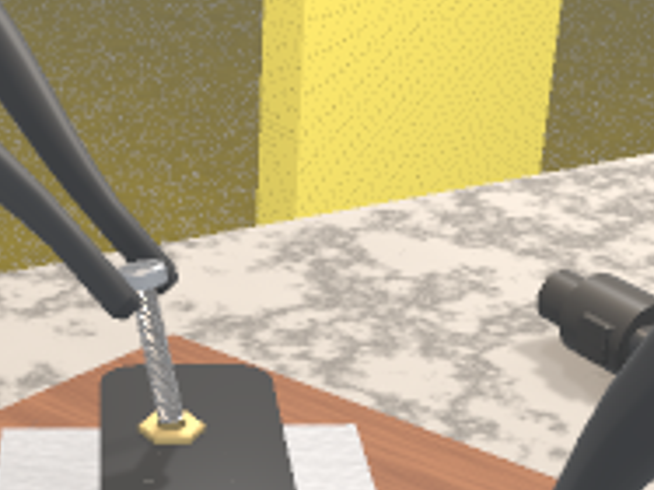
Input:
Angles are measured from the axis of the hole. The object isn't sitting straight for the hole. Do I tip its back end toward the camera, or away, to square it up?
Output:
Toward
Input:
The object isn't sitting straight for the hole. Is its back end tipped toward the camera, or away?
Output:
Away
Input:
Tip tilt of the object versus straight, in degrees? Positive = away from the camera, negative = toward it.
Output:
-8°
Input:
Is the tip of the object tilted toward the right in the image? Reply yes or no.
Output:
yes
